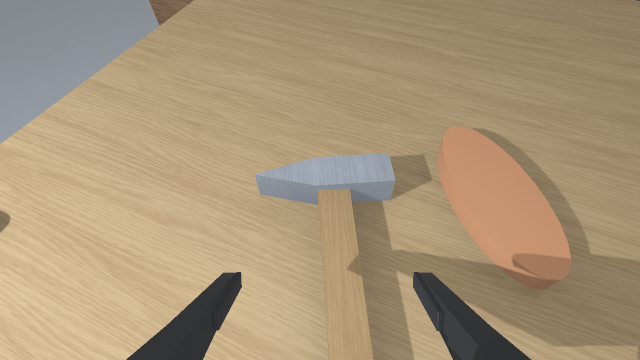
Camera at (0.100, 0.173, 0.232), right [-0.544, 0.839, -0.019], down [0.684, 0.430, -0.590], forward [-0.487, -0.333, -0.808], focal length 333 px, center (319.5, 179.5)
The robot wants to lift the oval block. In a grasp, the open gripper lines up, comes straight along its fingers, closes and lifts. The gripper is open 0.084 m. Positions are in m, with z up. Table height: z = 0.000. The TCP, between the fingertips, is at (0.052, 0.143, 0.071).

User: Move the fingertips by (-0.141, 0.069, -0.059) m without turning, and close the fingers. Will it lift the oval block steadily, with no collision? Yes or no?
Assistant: Yes

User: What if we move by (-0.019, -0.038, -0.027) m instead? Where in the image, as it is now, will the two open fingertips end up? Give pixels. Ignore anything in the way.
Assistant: (224, 236) and (359, 235)

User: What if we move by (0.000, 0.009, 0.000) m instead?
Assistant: (255, 288) and (429, 288)

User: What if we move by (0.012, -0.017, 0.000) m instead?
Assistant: (199, 281) and (370, 281)

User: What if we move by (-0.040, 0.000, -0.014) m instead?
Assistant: (291, 231) and (435, 230)
